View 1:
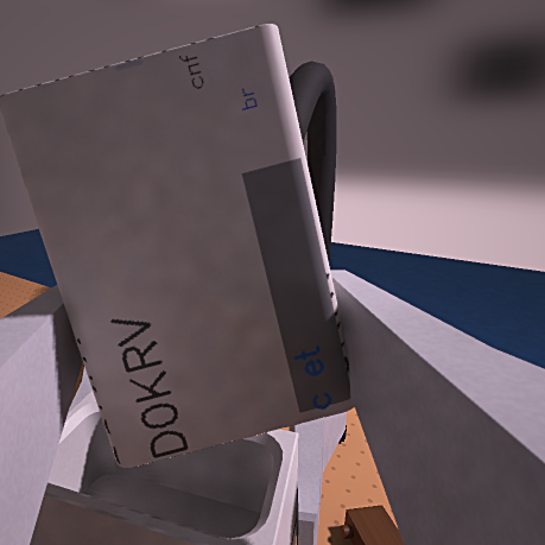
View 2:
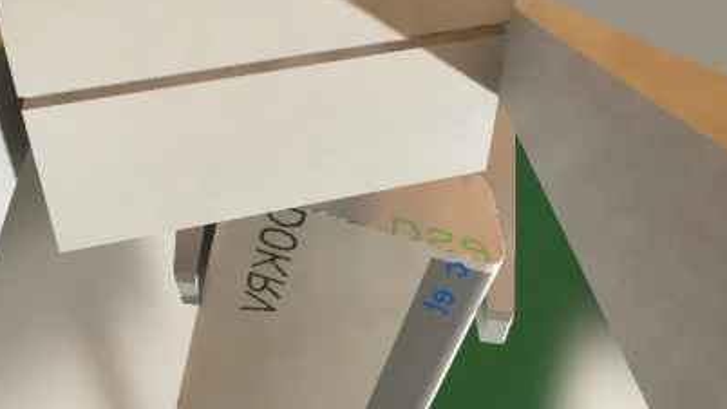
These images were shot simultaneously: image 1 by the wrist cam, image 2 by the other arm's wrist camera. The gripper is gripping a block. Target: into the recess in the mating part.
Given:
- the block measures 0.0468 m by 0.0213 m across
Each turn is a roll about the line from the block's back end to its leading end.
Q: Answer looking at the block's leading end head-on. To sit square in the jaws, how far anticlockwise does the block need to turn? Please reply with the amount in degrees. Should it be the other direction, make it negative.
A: +1.8

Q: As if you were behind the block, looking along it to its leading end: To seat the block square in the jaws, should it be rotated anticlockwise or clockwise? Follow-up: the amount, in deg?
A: 1.8° clockwise
